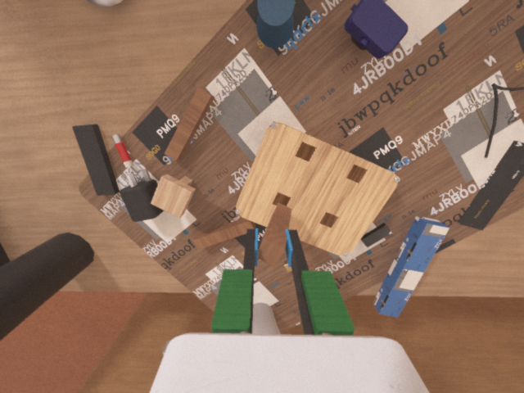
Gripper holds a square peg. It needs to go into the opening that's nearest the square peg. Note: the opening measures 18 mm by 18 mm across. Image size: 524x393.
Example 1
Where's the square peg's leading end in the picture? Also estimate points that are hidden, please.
(281,212)
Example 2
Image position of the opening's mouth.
(281,201)
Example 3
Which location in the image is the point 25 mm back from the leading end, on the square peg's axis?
(279,219)
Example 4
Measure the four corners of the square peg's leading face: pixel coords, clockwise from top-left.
(278,202), (292,209), (285,221), (272,214)
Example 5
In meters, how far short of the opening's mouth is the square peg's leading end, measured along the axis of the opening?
Unclear at this size: roughly 0.0080 to 0.0360 m. A closer look would settle it.
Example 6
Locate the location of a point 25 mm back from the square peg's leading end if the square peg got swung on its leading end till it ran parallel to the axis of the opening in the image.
(282,222)
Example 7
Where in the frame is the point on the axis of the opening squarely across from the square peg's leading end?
(282,208)
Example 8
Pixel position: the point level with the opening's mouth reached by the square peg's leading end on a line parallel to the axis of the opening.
(281,204)
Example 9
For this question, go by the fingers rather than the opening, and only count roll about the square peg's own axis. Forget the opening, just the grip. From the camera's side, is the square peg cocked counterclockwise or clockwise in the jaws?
clockwise
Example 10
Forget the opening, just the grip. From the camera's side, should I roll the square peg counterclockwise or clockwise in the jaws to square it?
counterclockwise
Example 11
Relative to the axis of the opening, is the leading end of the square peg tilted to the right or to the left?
right
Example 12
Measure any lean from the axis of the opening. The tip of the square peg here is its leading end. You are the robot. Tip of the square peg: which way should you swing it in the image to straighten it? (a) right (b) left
b
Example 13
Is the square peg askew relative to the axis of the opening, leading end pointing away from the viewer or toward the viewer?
away
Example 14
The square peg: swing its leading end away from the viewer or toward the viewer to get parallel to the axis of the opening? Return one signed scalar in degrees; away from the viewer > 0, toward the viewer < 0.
-7
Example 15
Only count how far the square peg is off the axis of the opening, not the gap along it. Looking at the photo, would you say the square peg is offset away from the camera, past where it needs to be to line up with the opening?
Yes
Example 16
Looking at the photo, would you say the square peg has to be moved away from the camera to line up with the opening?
No
